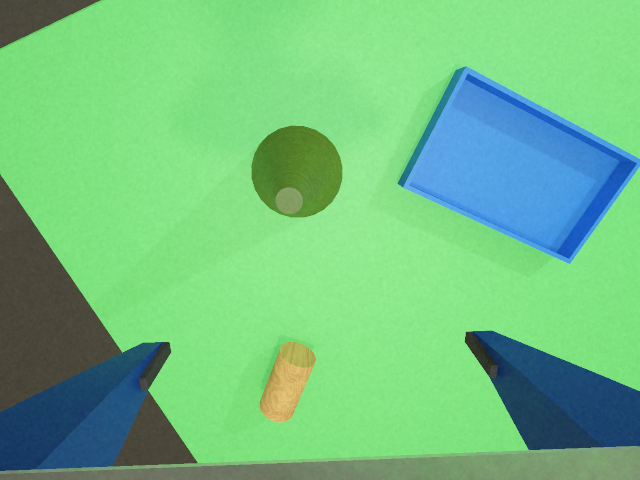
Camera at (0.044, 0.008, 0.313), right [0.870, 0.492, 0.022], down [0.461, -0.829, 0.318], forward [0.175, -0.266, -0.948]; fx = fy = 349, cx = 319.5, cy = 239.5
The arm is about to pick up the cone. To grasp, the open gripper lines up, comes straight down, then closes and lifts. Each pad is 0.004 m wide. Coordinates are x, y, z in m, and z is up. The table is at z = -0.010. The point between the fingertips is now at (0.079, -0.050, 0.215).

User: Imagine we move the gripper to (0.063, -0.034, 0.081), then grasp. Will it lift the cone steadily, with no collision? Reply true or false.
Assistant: true
